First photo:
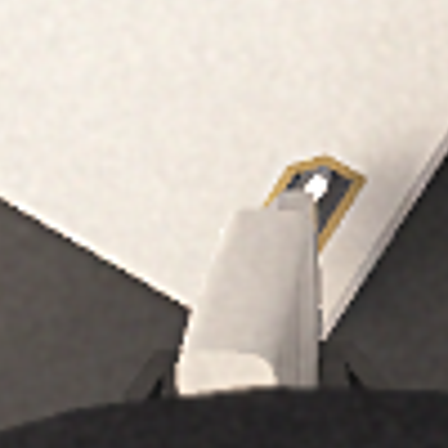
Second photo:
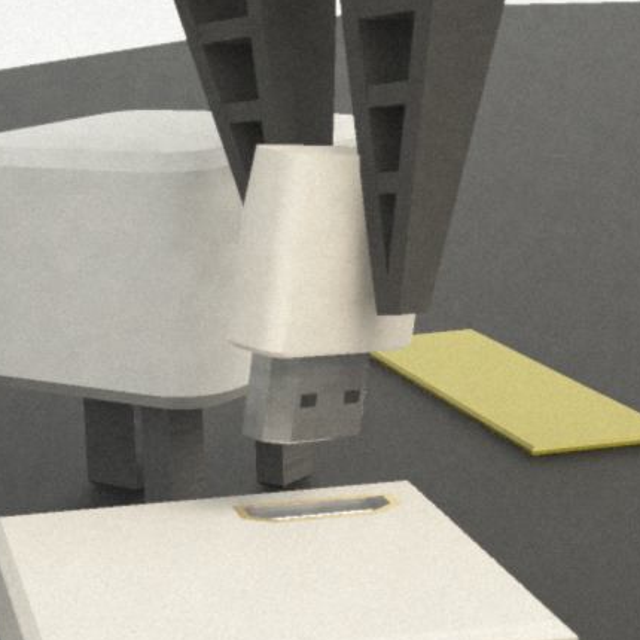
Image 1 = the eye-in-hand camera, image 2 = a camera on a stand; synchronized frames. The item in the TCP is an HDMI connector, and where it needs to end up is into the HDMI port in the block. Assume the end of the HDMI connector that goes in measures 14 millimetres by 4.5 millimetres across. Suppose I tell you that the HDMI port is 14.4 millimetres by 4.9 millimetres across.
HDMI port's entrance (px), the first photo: [290, 231]
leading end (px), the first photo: [293, 260]
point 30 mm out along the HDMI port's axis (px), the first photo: [260, 391]
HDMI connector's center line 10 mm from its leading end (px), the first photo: [274, 325]
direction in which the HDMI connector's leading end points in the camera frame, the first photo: [0.19, -0.33, 0.92]
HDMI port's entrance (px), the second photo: [319, 508]
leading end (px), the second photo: [308, 435]
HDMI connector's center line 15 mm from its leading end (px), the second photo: [328, 286]
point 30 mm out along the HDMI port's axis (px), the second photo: [311, 209]
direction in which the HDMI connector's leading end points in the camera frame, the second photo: [-0.09, 0.96, 0.26]
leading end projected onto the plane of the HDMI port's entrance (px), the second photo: [310, 508]
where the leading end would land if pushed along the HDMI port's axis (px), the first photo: [299, 226]

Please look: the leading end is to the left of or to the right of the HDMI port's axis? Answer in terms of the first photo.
right

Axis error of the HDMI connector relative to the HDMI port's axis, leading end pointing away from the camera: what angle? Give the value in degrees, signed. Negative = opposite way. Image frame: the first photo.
-8

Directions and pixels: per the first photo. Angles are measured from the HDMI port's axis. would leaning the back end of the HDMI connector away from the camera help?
no

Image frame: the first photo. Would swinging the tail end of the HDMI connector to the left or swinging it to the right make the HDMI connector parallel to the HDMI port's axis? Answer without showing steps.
right

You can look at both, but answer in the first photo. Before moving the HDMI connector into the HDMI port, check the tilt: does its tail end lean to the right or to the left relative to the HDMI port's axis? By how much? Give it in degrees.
3° left

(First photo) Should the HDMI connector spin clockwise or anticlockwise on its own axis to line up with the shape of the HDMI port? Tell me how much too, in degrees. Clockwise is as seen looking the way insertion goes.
32° clockwise

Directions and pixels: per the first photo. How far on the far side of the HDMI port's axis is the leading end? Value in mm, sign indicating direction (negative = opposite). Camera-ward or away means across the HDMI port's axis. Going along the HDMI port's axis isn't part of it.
-1

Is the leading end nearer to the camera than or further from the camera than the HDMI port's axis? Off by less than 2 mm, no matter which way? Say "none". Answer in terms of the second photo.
none

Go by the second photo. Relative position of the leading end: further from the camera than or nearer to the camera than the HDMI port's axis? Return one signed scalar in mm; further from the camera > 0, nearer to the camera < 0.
0
